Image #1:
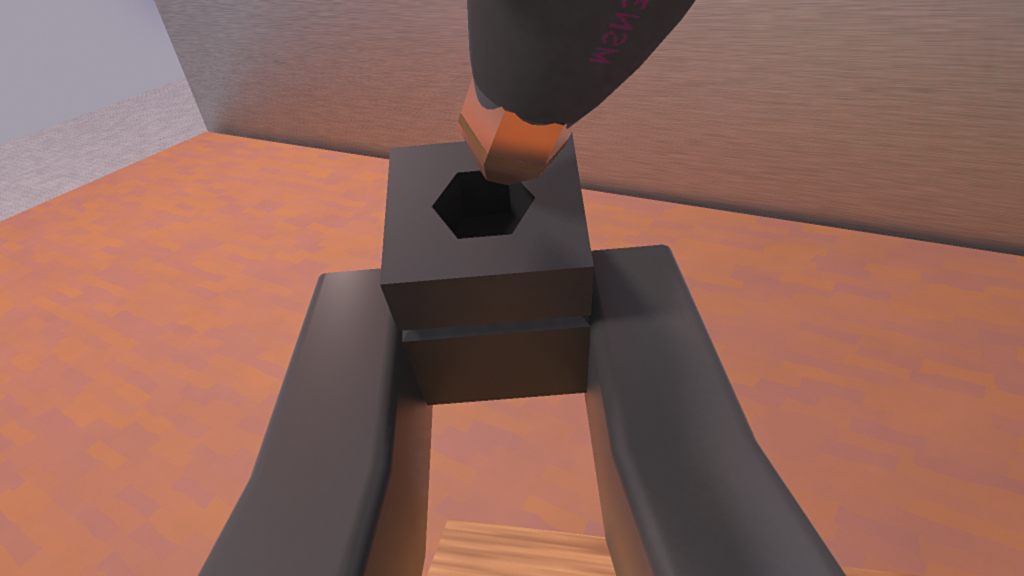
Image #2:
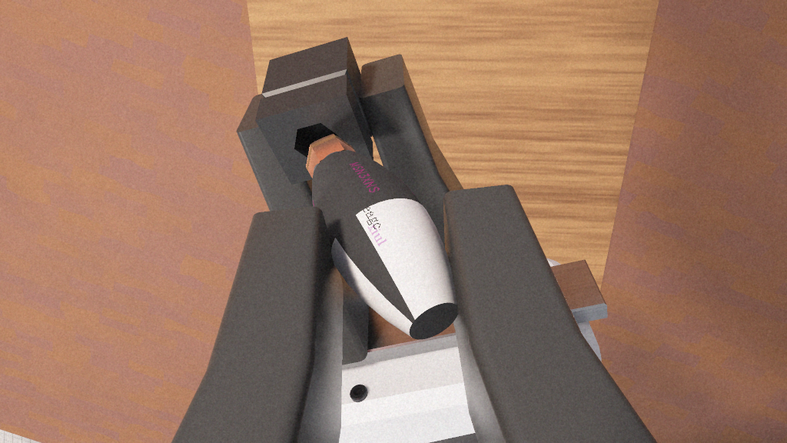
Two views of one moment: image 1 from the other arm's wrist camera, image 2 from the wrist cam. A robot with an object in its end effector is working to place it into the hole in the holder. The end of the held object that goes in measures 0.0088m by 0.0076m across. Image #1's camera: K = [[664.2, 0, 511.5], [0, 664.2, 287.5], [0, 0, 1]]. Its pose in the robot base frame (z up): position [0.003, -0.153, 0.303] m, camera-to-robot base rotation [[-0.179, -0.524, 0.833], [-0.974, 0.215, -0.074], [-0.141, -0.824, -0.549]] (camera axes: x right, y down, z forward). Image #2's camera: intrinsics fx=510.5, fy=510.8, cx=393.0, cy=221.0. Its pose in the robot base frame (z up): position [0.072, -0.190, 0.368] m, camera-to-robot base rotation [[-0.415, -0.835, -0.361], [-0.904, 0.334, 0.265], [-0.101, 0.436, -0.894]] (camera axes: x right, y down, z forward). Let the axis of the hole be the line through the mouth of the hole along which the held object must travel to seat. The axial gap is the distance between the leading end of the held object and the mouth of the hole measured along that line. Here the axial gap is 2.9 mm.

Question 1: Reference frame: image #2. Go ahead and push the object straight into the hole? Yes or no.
No. Tilt the object's back end 19.9 degrees left and 8.3 degrees to the far side, pivoting on its tip. Roll it 2.7 degrees counterclockwise, as seen from its back end. Move the object 1 mm left and 2 mm to the far side. Then guide it straight in.
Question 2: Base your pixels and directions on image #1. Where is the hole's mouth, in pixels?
(483, 202)
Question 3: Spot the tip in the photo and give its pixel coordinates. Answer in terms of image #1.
(497, 169)
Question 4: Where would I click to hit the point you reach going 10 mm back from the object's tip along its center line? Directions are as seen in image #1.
(537, 73)
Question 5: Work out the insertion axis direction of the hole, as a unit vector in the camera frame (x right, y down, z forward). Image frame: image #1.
[0.07, 0.58, 0.81]
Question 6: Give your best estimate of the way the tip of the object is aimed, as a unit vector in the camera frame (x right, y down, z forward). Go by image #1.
[-0.30, 0.55, 0.78]
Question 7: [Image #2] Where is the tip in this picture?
(322, 146)
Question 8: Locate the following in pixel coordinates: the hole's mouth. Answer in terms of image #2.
(317, 142)
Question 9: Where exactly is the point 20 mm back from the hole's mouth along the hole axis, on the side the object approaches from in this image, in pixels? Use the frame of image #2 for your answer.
(310, 218)
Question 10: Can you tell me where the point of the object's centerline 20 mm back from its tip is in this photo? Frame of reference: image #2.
(362, 209)
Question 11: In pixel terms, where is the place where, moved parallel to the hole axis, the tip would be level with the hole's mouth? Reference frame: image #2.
(322, 136)
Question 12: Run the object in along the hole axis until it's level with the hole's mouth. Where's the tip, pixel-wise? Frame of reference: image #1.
(500, 192)
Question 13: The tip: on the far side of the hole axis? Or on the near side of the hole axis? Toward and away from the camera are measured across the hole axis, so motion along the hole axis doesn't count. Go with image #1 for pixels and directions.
far side
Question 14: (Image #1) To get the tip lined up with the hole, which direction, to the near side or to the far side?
near side
